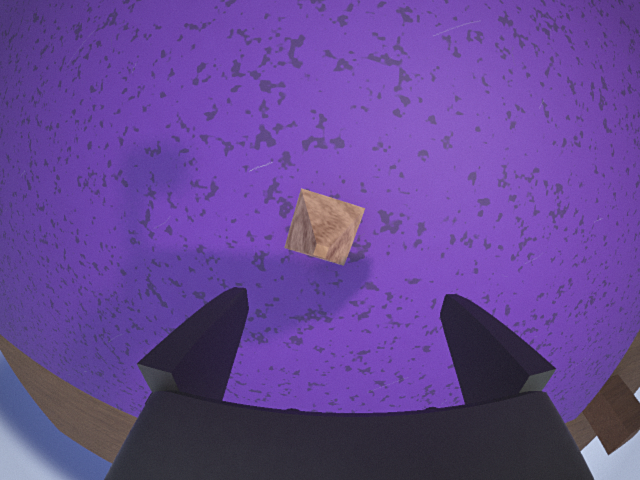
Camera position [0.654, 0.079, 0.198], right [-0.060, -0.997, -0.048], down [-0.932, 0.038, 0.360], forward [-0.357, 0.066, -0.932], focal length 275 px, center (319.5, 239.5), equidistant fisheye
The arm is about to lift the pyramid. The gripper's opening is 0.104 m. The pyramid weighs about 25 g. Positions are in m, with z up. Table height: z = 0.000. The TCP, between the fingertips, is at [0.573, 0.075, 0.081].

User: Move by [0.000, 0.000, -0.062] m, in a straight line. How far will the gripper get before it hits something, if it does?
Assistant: All the way
